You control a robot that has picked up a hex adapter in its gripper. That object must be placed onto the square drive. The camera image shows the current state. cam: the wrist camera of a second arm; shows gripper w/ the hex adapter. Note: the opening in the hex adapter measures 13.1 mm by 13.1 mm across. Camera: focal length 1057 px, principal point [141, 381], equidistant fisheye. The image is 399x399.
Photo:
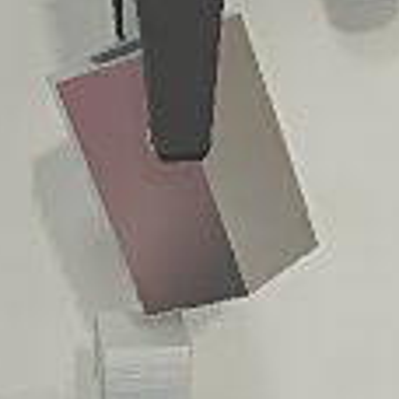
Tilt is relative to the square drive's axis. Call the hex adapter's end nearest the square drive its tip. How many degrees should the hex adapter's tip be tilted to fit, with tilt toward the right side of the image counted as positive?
-21°

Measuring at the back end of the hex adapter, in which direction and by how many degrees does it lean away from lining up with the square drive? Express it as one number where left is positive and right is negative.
+21°

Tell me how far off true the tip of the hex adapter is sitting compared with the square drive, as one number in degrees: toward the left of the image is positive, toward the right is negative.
-21°

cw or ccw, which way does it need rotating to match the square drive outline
cw

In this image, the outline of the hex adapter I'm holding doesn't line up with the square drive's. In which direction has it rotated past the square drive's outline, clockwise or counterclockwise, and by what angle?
Counterclockwise, 5°.

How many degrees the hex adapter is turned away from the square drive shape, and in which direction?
5° counterclockwise

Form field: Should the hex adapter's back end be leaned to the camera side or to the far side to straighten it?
The back end should be leaned 2° to the camera side.

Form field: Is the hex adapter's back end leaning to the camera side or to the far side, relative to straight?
The back end leans 2° to the far side.

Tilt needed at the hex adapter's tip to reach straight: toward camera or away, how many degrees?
Away, 2°

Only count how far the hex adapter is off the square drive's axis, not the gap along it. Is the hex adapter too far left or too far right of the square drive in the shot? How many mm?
Right, 10.9 mm
